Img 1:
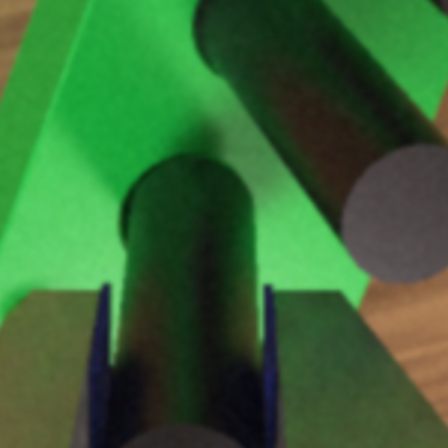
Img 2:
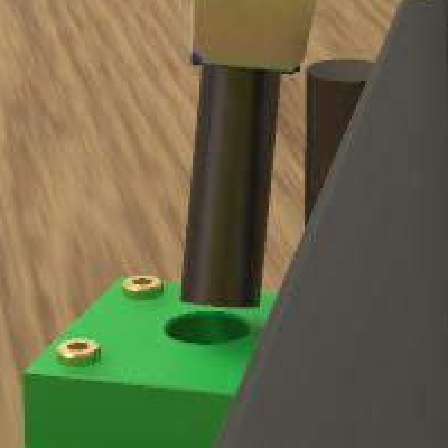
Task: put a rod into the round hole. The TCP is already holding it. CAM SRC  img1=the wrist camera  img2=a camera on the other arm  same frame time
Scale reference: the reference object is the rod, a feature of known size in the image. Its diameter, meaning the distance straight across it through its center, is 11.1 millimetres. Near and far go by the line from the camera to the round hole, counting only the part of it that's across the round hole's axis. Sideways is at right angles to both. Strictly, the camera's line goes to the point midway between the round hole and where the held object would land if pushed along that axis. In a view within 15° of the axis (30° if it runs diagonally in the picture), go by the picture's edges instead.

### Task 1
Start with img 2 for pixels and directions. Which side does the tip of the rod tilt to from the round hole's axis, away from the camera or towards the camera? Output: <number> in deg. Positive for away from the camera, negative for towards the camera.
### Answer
-16.4
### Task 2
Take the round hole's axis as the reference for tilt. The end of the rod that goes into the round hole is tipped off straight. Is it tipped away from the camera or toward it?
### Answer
toward
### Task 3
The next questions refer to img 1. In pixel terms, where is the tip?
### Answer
[193, 216]
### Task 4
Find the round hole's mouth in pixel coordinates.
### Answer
[184, 214]
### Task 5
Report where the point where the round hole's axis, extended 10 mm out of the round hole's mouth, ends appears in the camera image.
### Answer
[214, 266]
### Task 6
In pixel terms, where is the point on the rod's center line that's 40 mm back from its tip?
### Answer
[184, 424]
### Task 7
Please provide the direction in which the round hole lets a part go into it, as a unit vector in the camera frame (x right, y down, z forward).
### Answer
[-0.32, -0.27, 0.91]
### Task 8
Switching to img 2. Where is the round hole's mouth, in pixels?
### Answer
[208, 327]
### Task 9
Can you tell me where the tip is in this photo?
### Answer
[219, 303]
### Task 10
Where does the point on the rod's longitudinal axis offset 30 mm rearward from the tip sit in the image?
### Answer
[240, 88]
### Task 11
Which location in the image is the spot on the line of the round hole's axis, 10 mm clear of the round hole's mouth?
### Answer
[207, 260]
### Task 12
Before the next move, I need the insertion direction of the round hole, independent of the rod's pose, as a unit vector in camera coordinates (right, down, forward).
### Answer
[-0.05, 0.95, 0.30]
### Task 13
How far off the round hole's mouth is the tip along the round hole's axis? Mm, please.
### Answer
4 mm
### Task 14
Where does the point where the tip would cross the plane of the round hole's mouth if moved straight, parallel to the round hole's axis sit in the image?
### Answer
[219, 326]
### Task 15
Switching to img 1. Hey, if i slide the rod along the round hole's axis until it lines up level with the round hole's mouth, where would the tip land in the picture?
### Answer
[183, 198]
